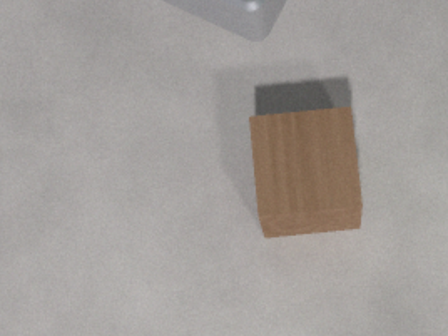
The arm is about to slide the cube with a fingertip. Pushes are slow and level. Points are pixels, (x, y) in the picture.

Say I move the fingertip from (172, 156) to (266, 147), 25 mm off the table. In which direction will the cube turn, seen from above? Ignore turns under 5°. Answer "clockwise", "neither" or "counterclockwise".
clockwise
